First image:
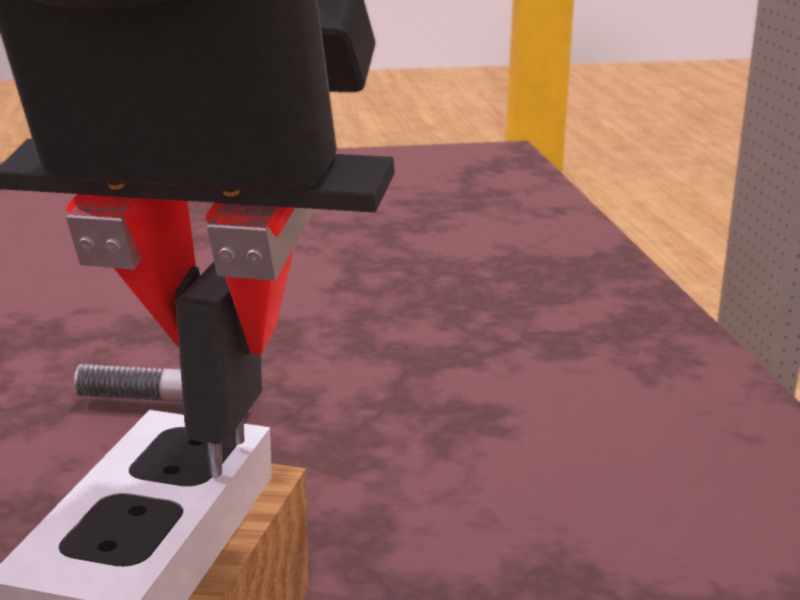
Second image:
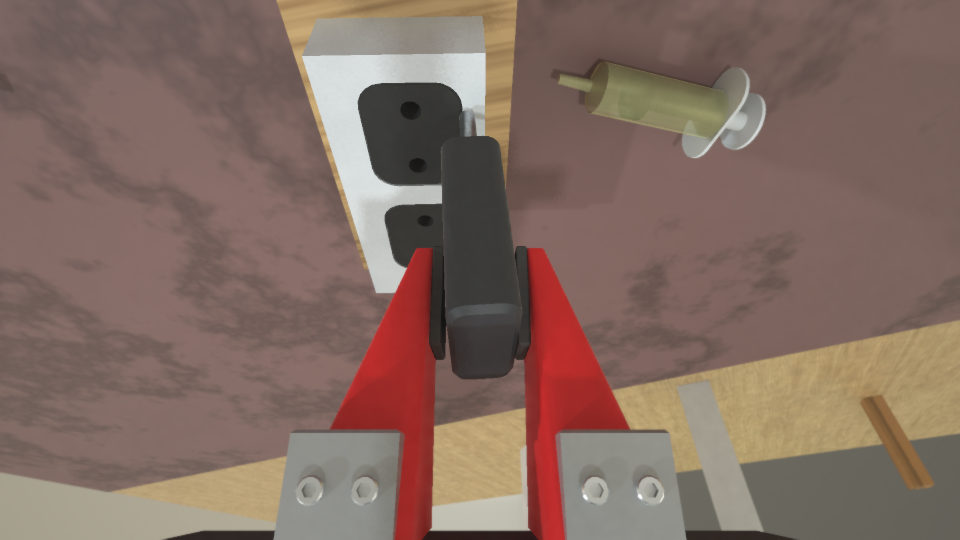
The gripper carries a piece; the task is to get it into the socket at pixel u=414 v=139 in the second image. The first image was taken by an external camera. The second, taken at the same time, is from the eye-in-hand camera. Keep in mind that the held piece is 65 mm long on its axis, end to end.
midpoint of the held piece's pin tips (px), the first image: (227, 457)

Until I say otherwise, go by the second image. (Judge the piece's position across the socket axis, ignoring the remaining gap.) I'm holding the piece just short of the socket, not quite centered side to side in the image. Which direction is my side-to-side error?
Rightward.

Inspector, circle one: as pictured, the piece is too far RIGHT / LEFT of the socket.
Right
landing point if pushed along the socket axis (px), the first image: (227, 462)
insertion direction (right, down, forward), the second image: [-0.03, -0.79, 0.61]
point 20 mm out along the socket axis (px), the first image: (180, 401)

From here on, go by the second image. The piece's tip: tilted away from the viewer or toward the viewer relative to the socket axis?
toward

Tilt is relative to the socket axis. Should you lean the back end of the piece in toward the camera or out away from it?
toward
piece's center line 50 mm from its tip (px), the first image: (220, 323)
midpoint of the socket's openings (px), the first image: (184, 455)

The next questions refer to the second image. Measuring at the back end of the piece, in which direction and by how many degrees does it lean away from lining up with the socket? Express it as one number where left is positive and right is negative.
-2°
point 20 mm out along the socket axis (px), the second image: (410, 186)
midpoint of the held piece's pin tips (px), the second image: (467, 143)
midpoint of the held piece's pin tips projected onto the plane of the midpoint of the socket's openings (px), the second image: (467, 139)
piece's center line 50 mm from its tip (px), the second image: (479, 290)
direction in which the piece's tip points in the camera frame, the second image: [-0.07, -0.83, 0.55]
